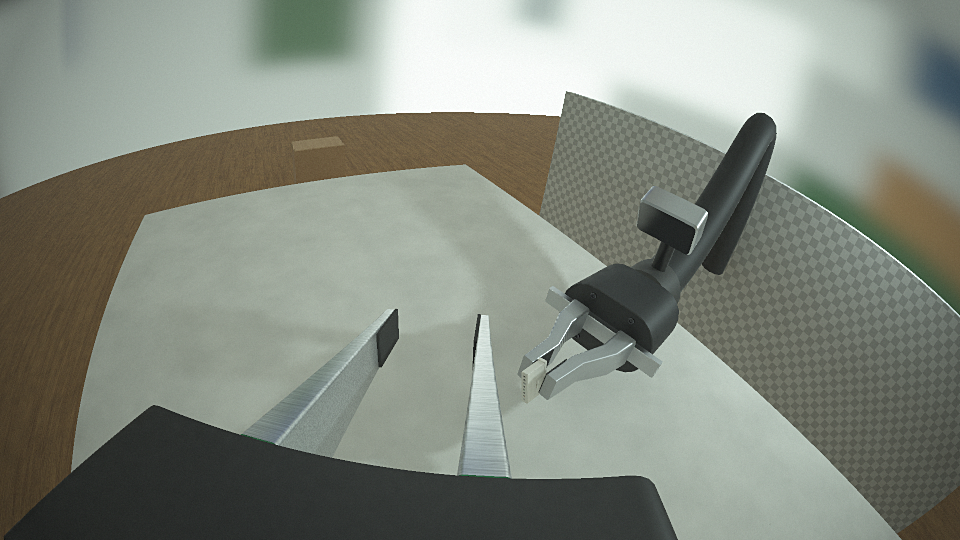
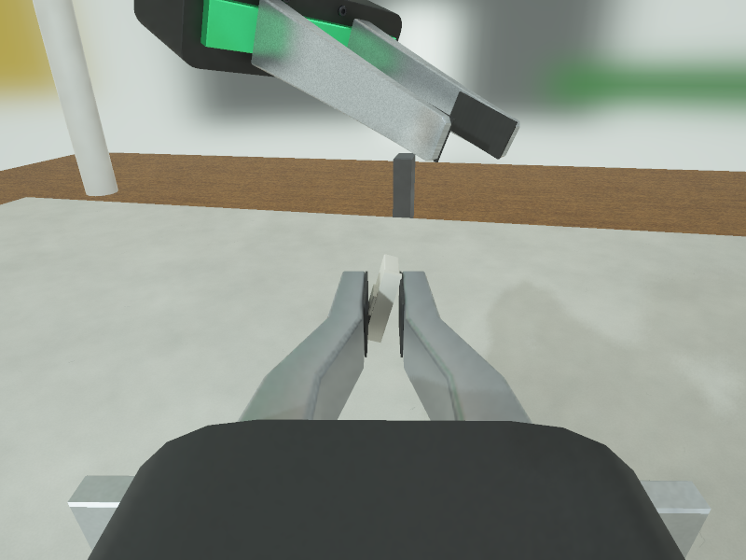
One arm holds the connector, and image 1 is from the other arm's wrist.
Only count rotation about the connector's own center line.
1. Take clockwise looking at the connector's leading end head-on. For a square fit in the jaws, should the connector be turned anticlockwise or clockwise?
clockwise
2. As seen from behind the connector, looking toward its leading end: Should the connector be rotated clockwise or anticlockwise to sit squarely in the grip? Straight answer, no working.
anticlockwise
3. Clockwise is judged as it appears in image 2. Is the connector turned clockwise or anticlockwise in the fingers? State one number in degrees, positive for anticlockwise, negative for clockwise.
-15
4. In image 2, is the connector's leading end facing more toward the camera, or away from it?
away
